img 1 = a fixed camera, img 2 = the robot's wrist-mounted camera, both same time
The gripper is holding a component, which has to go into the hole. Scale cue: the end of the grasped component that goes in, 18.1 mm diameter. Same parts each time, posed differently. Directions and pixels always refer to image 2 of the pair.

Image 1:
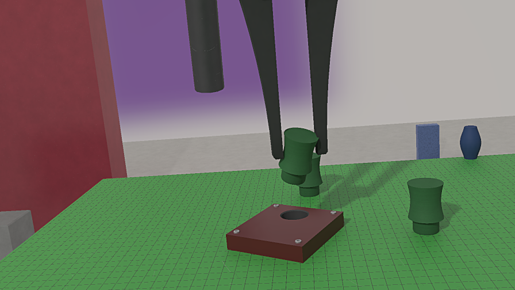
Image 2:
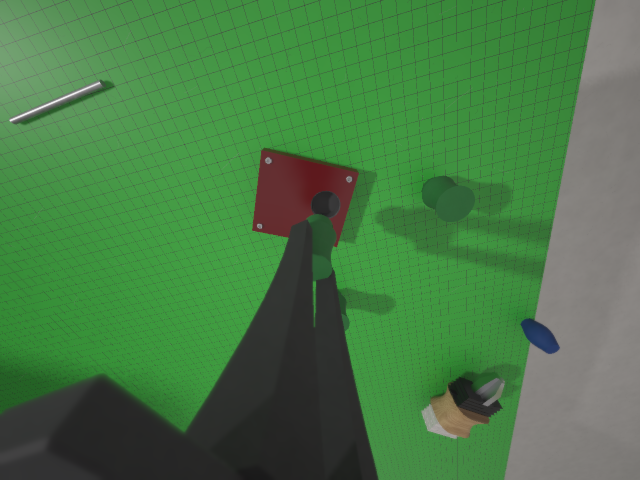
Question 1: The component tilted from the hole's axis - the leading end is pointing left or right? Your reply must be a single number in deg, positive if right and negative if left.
+10

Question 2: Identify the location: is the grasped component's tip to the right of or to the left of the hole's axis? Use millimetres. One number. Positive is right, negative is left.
-5.4
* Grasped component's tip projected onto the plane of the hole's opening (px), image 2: x=318, y=208

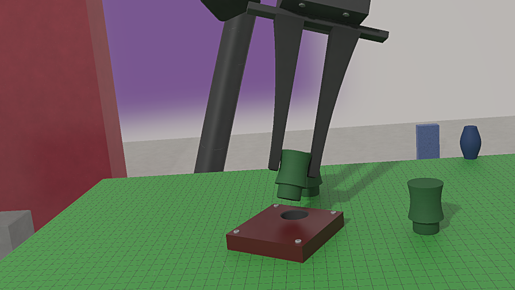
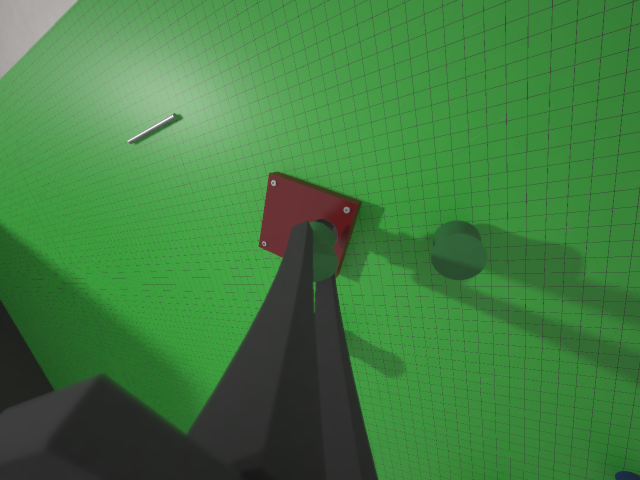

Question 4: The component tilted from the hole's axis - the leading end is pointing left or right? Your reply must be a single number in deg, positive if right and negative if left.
-25

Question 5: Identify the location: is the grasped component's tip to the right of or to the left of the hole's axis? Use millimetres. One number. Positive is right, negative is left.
-0.2
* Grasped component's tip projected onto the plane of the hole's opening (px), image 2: x=322, y=228

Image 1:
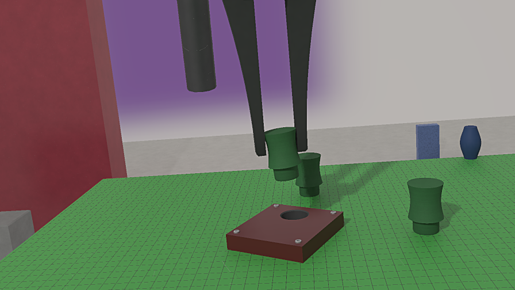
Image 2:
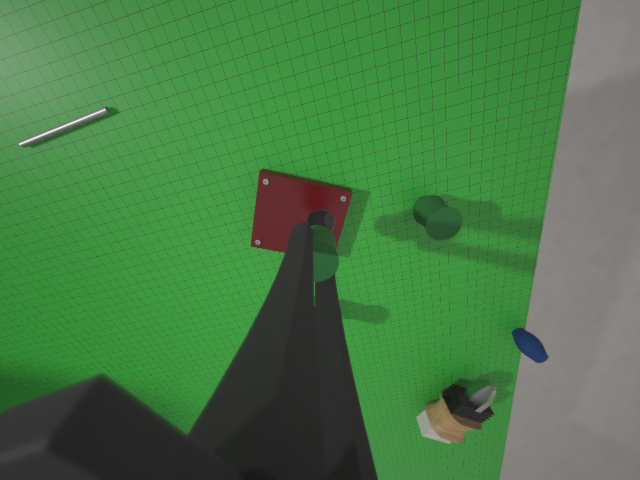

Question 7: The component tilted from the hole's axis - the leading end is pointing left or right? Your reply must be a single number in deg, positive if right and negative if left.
0

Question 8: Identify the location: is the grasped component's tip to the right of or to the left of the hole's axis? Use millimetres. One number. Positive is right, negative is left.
-3.6
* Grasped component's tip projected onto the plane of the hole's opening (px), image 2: x=316, y=219

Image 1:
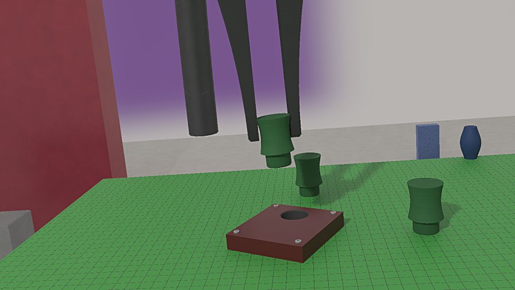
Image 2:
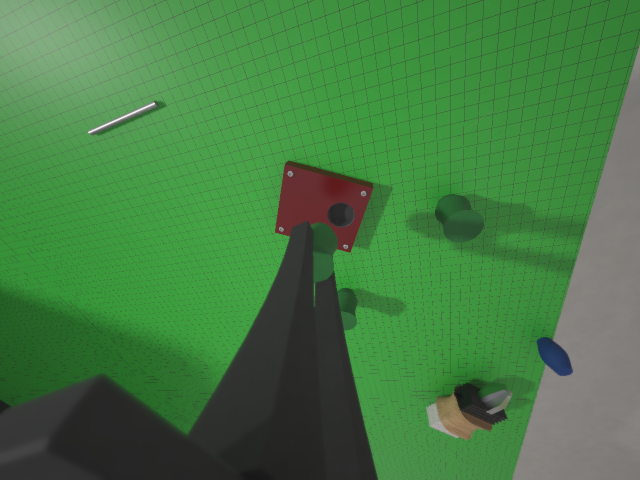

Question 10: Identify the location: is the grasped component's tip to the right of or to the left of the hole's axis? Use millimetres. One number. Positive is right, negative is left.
-11.1
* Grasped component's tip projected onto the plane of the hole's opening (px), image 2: x=328, y=208

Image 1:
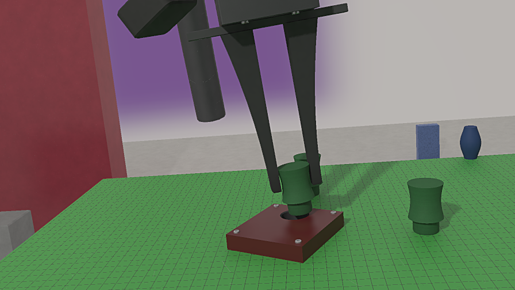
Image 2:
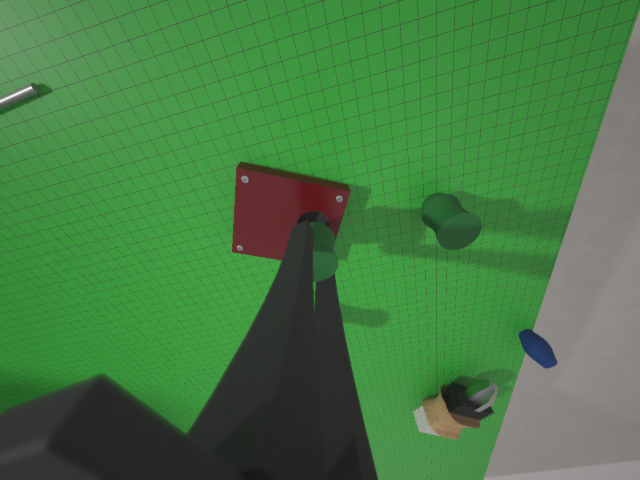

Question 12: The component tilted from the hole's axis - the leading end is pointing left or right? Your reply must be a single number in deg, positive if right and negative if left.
+1

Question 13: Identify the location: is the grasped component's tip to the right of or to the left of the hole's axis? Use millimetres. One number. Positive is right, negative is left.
+1.4
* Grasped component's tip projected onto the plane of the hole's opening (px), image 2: x=315, y=232

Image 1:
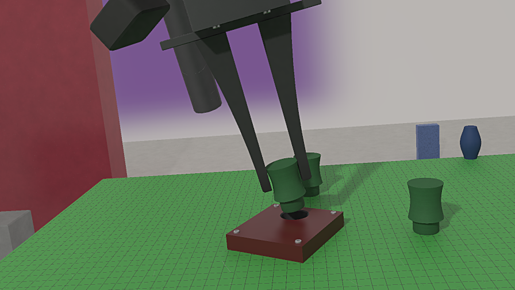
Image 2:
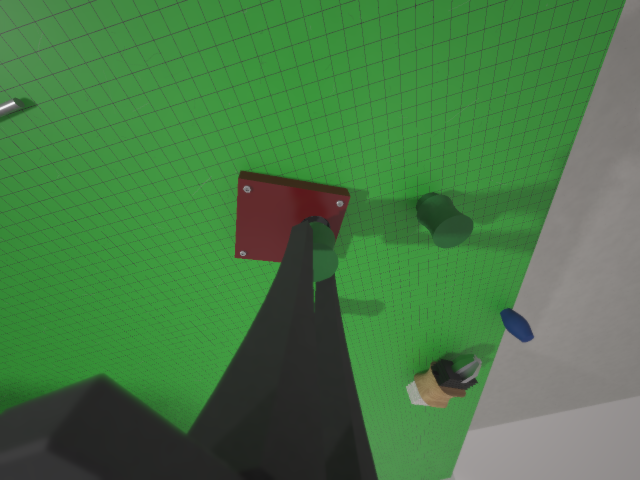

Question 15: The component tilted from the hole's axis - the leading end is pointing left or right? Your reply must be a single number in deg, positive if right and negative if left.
+4

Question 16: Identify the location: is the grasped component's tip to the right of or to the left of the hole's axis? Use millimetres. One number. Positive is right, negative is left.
+0.3
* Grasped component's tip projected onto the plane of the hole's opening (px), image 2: x=314, y=229
